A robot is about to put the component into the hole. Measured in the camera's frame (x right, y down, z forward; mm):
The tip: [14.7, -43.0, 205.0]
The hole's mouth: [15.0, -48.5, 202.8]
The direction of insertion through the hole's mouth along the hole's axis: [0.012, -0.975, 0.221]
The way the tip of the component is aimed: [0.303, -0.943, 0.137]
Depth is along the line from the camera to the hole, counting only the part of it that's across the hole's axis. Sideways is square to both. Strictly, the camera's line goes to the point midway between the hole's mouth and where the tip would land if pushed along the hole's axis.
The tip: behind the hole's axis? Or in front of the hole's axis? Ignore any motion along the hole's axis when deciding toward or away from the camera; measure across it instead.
Behind
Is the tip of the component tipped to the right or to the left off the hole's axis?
Right
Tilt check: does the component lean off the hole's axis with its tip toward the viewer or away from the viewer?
Toward
